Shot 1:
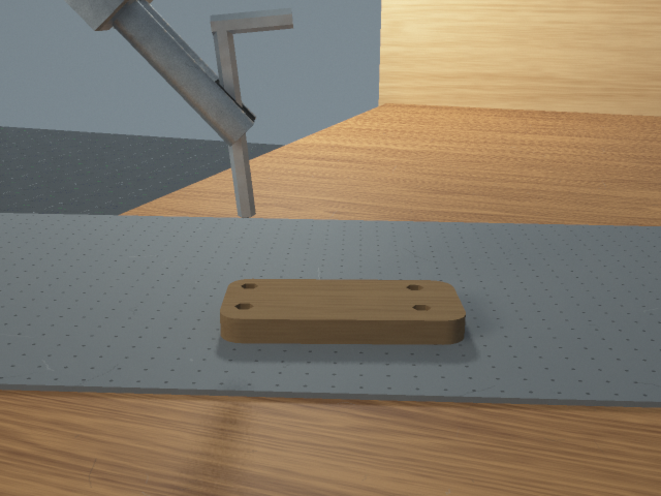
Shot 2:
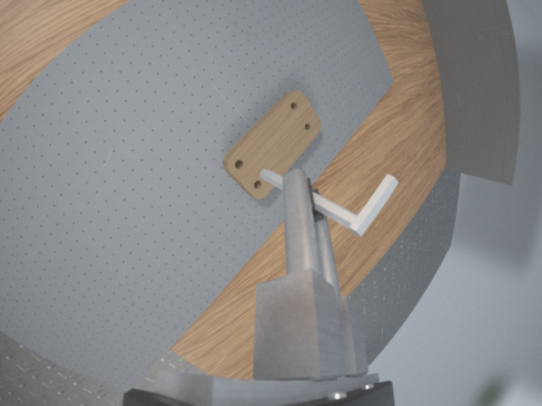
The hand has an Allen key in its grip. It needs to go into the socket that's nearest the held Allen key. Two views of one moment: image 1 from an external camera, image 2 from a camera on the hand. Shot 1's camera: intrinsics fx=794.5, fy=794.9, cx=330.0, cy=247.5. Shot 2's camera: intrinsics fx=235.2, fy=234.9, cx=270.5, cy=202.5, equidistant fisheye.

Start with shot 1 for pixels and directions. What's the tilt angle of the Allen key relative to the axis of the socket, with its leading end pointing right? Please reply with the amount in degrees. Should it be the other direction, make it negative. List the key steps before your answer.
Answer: Leading end at (247, 215)
50 mm back along its center line: (232, 103)
If it were straight, that would be at (244, 101)
The difference has a component of 12.8 px left
At about 2.39 px/mm, that's 12.8 / 2.39 = 5.4 mm
Its rear end leans asin(5.4 / 50) = 6° that way, so its leading end points right
Answer: +6
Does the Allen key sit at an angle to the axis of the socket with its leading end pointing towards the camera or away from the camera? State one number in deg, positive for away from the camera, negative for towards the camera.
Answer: +5
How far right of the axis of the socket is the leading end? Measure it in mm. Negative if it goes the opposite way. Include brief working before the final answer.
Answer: Leading end at (247, 215), socket at (249, 286)
Gap along the axis ≈ 34.3 mm
Pushed straight in, it lands at (248, 289)
Its miss has a component of 1.2 px left
Scale that way ≈ 2.21 px/mm
Offset = 1.2 / 2.21 = 0.5 mm
Answer: -0.5
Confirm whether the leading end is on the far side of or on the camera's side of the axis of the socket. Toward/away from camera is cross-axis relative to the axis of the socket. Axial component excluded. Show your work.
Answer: Shot 1: leading end at (247, 215), socket at (249, 286)
Shot 2: leading end at (264, 173), socket at (239, 164)
Let g be the gap along the axis, d the offset away from shot 1's camera, and s the offset to the right in shot 1
s ≈ -0.5 mm
In shot 1 it looks 31.1 mm out along the axis: 0.94 g + 0.33 d = 31.1
In shot 2 it looks 18.5 mm out along the axis: 0.46 g - 0.8 d + 0.39 s = 18.5
Solving: g = 34.4 mm, d = -3.6 mm
Answer: Camera's side
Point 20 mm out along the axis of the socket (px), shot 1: (248, 244)
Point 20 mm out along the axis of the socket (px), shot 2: (251, 167)
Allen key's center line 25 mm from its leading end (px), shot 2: (285, 185)
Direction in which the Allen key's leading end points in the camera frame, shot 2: [-0.55, -0.37, 0.75]
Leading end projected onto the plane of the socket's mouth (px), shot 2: (241, 167)
